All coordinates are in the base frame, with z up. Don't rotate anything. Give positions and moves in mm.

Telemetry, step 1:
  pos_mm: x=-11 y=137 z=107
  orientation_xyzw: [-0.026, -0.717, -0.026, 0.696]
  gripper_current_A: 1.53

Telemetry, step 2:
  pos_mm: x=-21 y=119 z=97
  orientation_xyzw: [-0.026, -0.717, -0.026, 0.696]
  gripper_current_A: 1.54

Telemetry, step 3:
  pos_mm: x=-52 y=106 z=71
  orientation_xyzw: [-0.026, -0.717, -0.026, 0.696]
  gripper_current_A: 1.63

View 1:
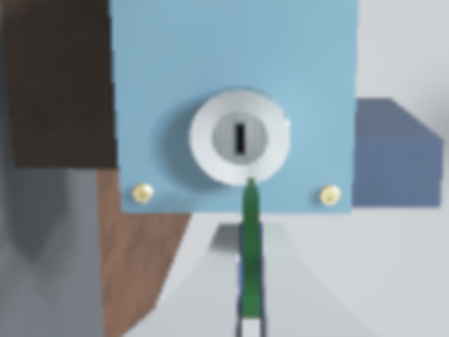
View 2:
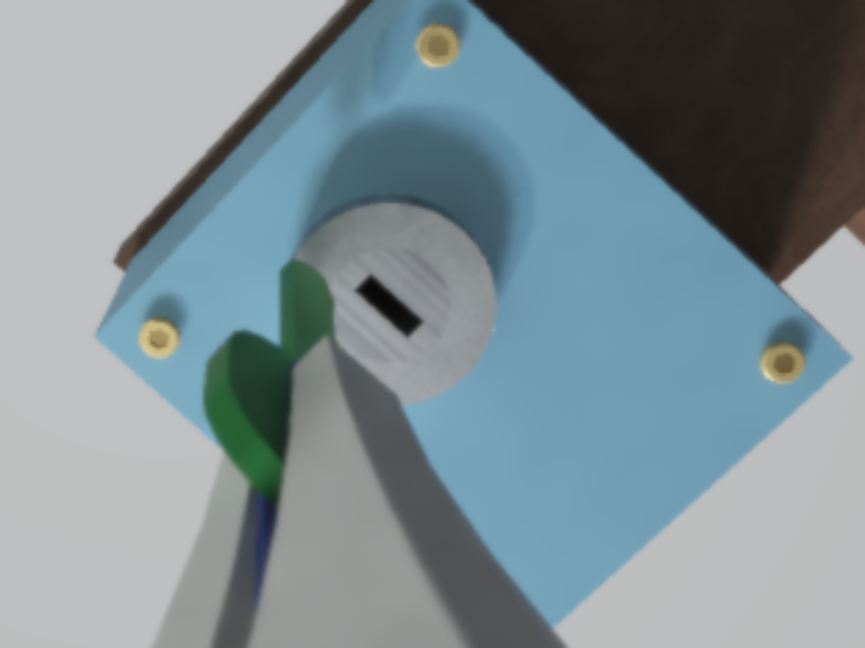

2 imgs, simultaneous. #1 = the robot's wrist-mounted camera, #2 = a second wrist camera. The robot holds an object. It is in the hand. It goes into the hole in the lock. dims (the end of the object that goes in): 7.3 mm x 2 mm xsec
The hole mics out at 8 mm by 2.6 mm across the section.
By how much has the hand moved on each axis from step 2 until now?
x=-31 y=-13 z=-26
